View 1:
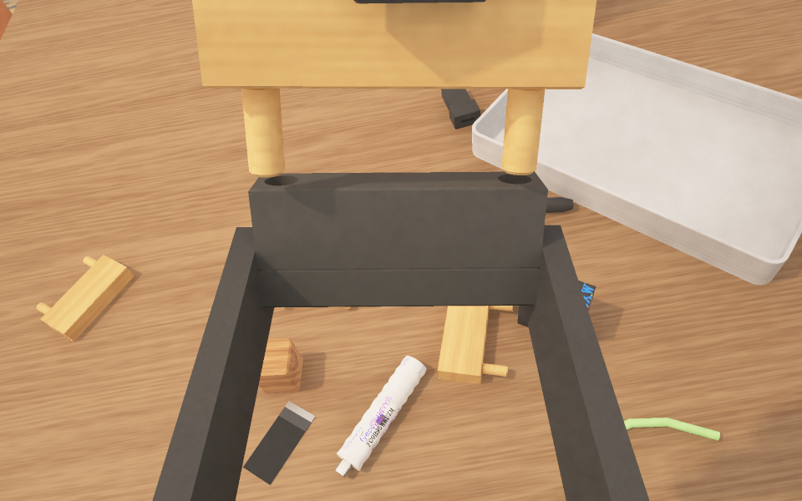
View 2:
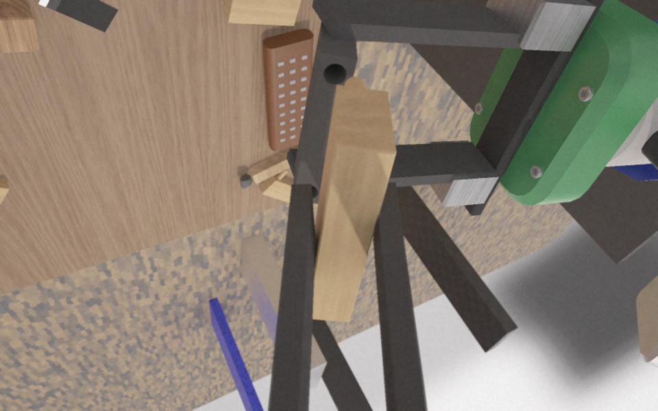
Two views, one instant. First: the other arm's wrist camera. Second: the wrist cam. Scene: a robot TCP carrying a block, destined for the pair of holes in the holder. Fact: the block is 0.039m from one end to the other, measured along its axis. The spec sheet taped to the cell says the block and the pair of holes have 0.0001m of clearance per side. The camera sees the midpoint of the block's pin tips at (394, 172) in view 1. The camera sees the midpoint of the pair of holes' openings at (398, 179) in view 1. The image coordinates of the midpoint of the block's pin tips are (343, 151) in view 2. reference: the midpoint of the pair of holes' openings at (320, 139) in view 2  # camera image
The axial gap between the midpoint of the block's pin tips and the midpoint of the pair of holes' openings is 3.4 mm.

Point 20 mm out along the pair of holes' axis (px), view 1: (397, 65)
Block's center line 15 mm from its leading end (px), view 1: (395, 80)
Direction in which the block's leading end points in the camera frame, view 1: [-0.01, 0.92, 0.40]
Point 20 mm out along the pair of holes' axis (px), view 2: (318, 183)
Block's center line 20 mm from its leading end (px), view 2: (343, 196)
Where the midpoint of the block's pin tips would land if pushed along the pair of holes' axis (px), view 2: (343, 144)
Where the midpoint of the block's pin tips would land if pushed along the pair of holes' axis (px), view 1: (395, 191)
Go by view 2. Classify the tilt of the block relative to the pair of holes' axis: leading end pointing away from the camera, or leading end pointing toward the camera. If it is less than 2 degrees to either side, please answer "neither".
neither
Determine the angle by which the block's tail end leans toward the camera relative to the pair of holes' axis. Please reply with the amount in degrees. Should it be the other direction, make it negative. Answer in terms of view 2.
+1
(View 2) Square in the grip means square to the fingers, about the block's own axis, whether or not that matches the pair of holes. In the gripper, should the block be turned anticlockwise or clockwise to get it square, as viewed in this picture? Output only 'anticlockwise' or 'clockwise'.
anticlockwise
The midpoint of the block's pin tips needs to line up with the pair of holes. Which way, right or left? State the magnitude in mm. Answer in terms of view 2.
7 mm left
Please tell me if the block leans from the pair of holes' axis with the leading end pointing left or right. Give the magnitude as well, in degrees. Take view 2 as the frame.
1 degree right
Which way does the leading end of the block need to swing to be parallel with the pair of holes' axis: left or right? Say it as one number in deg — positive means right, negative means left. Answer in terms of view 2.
-1
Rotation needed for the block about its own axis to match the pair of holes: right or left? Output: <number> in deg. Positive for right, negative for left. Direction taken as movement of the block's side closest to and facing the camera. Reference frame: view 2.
+4
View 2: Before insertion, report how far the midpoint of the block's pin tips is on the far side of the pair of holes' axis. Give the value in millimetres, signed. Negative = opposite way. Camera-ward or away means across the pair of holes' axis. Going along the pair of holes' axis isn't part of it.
+2
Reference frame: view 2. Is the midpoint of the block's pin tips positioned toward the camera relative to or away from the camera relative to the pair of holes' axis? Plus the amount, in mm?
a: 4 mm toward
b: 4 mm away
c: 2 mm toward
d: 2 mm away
d
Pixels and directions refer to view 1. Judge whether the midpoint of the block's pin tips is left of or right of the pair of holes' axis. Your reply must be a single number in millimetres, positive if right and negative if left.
-1
